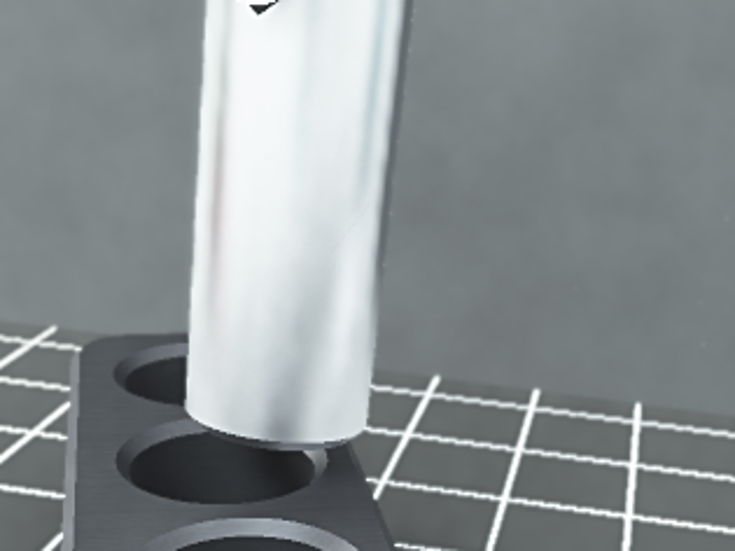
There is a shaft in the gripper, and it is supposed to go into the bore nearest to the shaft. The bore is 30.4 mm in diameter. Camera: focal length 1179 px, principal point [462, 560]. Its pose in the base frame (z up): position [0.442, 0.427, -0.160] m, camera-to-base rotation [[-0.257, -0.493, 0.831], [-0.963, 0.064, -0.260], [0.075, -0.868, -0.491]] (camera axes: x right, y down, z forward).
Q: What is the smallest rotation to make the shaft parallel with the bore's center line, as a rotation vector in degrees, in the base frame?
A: [-5, -5, 0]
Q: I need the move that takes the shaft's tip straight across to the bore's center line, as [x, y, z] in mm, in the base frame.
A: [3.6, 8.3, 0.0]
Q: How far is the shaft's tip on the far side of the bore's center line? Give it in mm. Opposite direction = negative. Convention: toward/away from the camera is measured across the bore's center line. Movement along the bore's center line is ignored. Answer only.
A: -2.8
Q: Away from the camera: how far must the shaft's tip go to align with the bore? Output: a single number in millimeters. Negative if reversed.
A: 2.8
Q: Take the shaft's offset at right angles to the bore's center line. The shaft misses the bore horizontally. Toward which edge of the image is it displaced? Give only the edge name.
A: right
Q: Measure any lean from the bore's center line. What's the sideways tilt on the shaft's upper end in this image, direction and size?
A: Right, 5°
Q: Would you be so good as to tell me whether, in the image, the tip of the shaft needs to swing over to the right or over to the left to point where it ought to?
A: It needs to swing 5° over to the right.
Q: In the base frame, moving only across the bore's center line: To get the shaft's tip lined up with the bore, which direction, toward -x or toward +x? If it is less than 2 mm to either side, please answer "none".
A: +x
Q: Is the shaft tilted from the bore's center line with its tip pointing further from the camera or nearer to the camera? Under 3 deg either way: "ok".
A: Nearer
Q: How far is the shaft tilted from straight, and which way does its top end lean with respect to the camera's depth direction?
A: 6 degrees, top end away from the camera
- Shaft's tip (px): [276, 425]
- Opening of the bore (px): [223, 457]
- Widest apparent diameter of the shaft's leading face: 155 px
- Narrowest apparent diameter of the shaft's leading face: 46 px
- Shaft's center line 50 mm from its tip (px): [303, 97]
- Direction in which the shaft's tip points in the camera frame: [-0.14, 0.91, 0.39]
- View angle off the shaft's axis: 72 deg
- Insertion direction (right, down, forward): [-0.08, 0.87, 0.49]
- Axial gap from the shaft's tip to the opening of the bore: 7.1 mm
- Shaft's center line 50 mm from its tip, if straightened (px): [275, 97]
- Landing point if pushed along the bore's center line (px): [276, 464]
